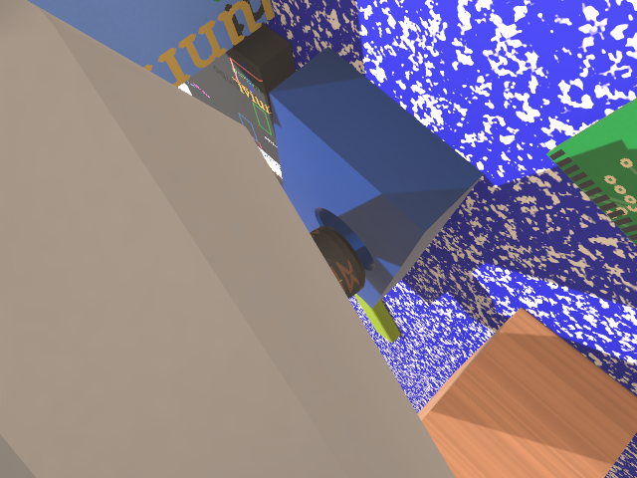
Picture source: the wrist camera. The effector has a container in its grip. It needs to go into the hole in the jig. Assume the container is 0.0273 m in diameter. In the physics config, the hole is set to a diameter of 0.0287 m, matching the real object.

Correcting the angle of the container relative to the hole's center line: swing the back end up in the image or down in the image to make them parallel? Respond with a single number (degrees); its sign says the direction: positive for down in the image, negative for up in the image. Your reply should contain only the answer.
+8

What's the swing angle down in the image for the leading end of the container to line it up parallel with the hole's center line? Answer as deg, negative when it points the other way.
-8

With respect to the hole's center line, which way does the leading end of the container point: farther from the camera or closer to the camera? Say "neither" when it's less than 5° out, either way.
neither

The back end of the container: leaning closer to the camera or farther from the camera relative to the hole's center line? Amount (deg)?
Closer, 3°
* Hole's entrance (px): [343, 239]
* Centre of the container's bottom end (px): [345, 254]
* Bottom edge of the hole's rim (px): [370, 267]
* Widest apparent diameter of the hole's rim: 78 px
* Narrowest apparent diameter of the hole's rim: 21 px
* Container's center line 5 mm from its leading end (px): [334, 262]
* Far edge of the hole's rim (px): [336, 246]
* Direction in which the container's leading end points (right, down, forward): [0.80, -0.53, 0.27]
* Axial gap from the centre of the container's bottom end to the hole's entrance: 4 mm
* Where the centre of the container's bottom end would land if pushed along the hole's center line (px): [352, 247]
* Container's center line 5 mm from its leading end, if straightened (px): [335, 263]
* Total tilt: 9°
